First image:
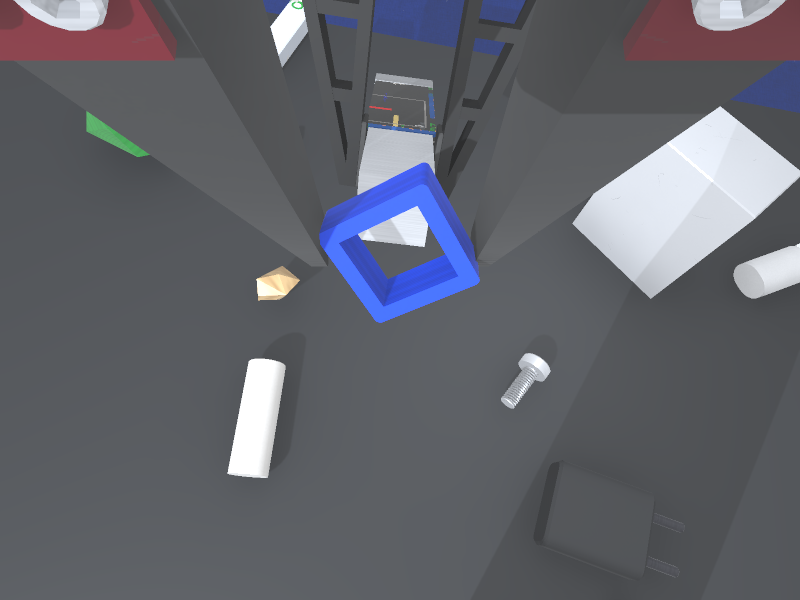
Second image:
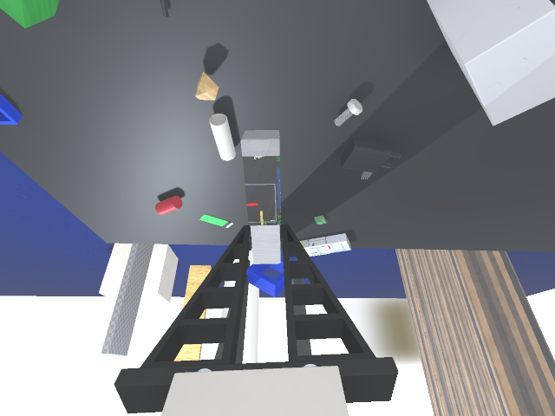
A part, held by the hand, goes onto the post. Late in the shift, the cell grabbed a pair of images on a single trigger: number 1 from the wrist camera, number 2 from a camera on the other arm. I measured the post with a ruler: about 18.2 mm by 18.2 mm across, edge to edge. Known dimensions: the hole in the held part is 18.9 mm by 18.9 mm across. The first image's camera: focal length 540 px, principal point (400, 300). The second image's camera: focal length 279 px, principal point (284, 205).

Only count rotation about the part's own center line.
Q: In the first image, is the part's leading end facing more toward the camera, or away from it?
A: Away
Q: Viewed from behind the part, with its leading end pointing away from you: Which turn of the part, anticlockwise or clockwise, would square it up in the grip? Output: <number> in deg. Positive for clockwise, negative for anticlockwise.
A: 29.3
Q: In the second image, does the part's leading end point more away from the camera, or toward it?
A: Toward
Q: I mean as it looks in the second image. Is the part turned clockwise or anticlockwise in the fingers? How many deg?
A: 29.3 deg clockwise
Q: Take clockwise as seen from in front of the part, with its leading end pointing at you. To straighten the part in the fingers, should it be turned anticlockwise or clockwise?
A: Anticlockwise
